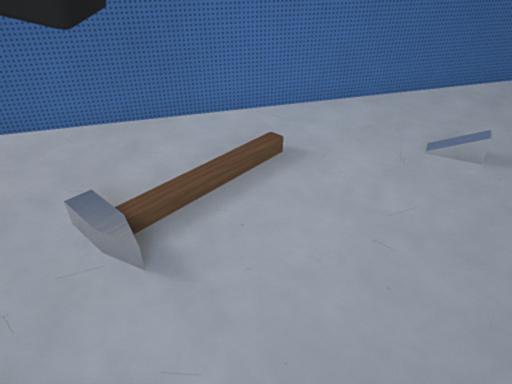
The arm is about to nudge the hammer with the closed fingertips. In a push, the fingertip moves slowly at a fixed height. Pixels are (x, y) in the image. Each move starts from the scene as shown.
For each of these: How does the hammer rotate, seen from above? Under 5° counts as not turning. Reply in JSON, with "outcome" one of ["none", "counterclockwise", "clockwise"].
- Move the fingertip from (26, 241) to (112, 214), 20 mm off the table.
{"outcome": "none"}
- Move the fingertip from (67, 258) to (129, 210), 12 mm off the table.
{"outcome": "none"}
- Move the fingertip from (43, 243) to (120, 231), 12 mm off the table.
{"outcome": "counterclockwise"}
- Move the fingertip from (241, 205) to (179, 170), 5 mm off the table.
{"outcome": "counterclockwise"}
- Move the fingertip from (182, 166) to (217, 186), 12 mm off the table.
{"outcome": "clockwise"}
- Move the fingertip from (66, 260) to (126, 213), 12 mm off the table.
{"outcome": "none"}
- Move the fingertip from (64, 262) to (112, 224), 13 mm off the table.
{"outcome": "none"}
